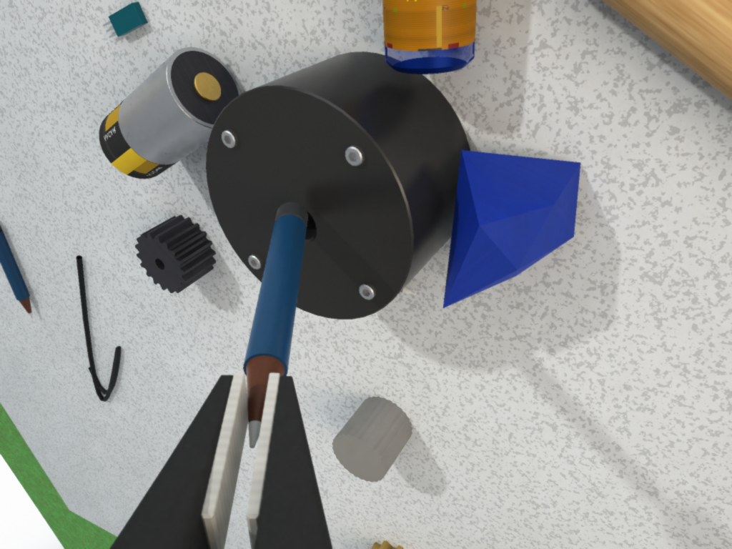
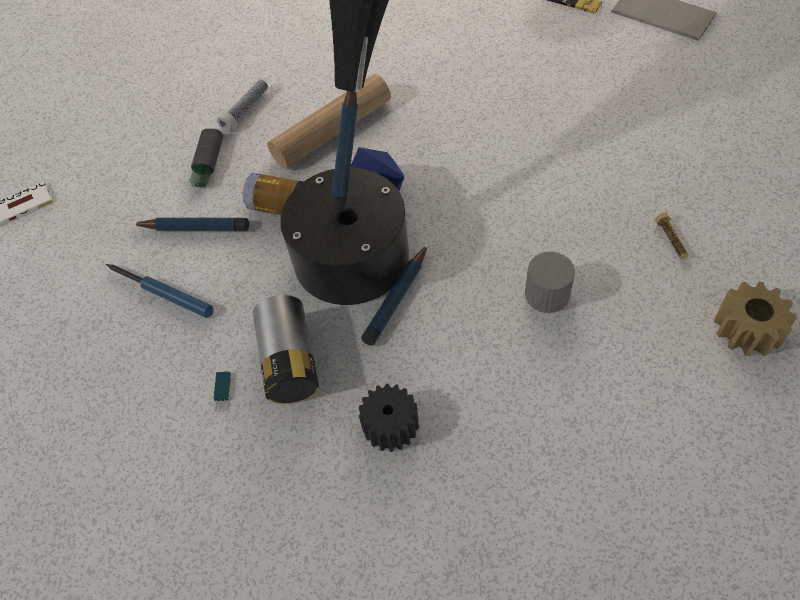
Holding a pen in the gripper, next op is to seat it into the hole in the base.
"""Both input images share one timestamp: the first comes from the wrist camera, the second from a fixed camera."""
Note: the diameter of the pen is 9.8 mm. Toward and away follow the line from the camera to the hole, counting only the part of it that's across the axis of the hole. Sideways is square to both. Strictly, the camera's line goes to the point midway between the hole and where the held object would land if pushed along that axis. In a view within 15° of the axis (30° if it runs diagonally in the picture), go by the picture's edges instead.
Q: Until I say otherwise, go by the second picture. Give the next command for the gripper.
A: Tilt the pen's tail end 17 degrees left and 27 degrees toward the camera, pivoting on its leading end. Move the pen 4.8 mm right and 5.2 mm toward the camera. Then slide it straight in.
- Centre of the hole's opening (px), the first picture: (298, 224)
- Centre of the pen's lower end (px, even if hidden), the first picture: (292, 213)
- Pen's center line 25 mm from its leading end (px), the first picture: (284, 259)
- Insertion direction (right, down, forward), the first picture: [0.51, -0.49, 0.71]
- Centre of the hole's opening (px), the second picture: (347, 216)
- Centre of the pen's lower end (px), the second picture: (337, 206)
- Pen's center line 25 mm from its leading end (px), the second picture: (342, 170)
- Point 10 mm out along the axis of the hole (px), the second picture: (345, 206)
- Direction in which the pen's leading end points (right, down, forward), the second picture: [-0.15, 0.87, 0.47]
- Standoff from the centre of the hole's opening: 5.0 mm
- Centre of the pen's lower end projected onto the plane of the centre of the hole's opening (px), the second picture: (338, 211)
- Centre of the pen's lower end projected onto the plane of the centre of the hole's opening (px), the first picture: (302, 207)
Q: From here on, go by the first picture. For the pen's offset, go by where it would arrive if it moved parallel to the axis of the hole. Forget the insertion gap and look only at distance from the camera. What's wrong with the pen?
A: Too close to the camera.
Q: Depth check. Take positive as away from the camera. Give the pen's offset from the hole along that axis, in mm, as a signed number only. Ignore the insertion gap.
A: -6.0
